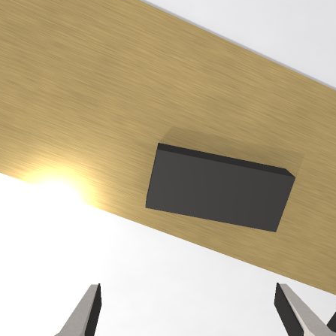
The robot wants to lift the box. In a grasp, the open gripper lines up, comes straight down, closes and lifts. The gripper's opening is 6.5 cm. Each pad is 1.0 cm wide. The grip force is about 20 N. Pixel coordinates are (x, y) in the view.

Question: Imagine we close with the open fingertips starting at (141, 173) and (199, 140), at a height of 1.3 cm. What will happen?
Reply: It slips out as the fingers close.
